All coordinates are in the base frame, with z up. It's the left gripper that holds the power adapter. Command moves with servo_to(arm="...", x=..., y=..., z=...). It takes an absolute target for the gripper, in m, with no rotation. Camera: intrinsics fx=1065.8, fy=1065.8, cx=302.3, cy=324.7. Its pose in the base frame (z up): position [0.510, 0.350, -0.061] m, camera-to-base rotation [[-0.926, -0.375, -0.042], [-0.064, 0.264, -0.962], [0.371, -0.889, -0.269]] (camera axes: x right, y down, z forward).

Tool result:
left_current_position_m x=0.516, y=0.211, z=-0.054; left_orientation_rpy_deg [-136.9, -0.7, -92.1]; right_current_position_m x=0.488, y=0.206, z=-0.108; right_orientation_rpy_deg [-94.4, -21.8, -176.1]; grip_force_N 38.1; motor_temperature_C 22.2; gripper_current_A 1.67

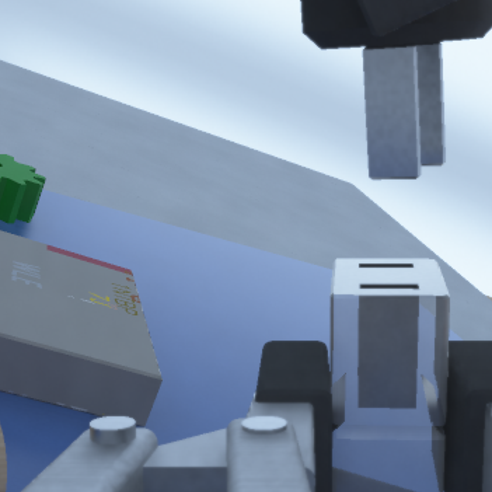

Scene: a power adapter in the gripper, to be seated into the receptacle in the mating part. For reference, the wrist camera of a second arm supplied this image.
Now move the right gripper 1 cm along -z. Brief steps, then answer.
Now at x=0.488, y=0.206, z=-0.108
Move by x=0.000, y=0.000, z=-0.010
x: 0.488 + 0.000 = 0.488
y: 0.206 + 0.000 = 0.206
z: -0.108 - 0.010 = -0.118
Final answer: servo_to(arm="right", x=0.488, y=0.206, z=-0.118)
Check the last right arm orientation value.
[-94.4, -21.8, -176.1]
